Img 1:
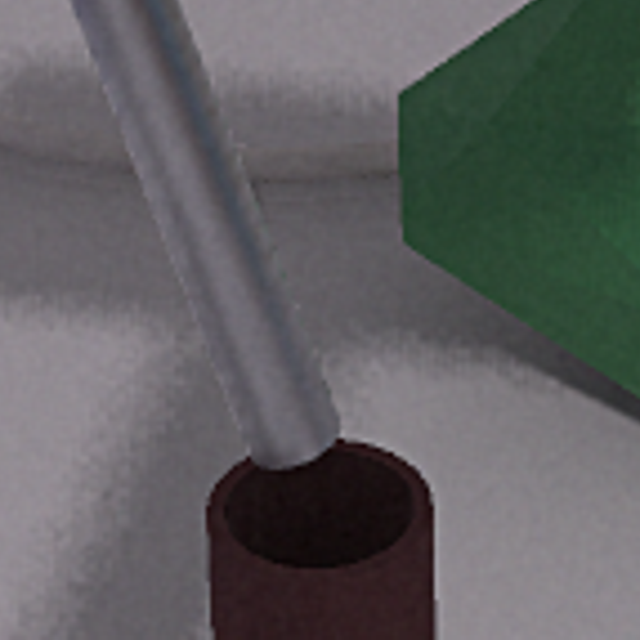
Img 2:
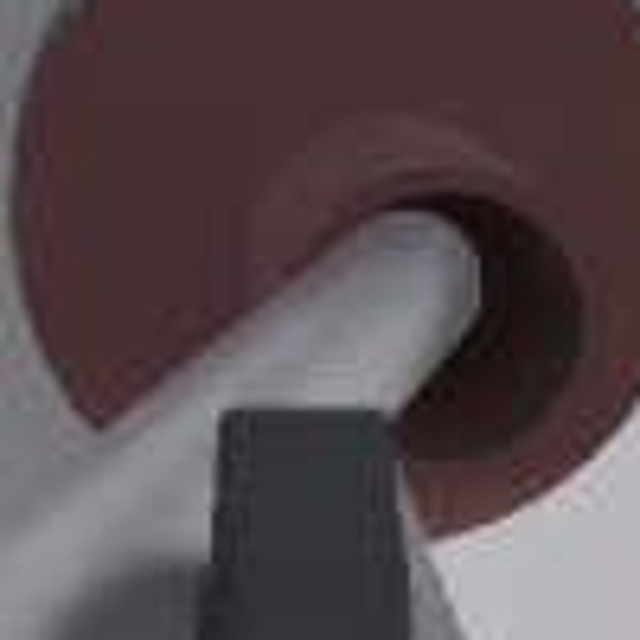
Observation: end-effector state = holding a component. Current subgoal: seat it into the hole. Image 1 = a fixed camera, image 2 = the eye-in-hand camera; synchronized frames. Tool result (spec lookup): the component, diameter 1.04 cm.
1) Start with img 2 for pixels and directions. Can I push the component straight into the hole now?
Not yet. Tilt the component's rear end 17.3° to the right, pivoting on its tip. Shift the component 3.6 mm to the right and 4.2 mm toward the bottom of the picture. Then guide it straight in.
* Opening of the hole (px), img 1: (319, 508)
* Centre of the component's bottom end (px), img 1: (295, 439)
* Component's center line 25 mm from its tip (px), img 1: (219, 243)
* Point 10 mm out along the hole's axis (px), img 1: (317, 430)
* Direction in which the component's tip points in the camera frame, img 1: [0.30, 0.88, 0.37]
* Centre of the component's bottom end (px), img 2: (408, 283)
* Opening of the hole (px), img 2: (446, 327)
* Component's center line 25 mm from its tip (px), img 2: (340, 349)
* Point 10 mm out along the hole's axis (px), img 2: (467, 355)
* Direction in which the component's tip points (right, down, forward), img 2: [0.30, -0.12, 0.95]
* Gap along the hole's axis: 5.3 mm
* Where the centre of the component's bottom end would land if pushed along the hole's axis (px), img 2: (398, 270)
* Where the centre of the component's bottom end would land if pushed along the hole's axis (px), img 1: (296, 479)
